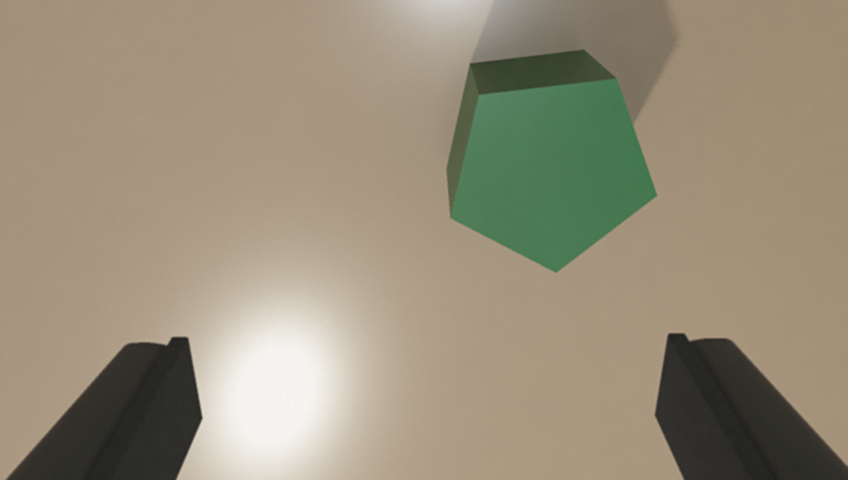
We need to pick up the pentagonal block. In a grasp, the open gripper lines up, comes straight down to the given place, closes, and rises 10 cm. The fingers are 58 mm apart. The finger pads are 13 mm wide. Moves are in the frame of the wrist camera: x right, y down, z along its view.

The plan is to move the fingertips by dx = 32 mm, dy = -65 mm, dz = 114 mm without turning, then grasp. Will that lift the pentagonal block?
Yes.
